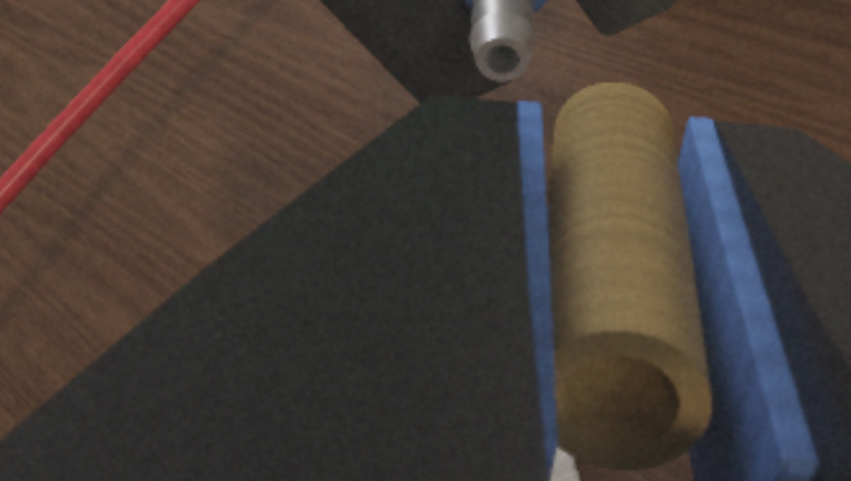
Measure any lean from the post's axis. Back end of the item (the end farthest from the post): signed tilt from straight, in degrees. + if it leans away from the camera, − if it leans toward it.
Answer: -9°

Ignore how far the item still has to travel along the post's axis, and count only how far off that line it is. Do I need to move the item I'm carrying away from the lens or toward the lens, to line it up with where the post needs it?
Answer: I need to move it toward the lens.

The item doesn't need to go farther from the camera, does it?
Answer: No, it doesn't.

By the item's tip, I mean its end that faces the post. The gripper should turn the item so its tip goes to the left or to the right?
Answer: So the tip goes to the left.

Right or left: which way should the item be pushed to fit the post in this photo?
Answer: It should be pushed to the left.

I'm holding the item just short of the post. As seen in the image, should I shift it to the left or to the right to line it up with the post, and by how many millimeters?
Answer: To the left, 8.8 mm

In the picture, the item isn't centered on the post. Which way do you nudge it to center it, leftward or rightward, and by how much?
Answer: Leftward, 8.8 mm
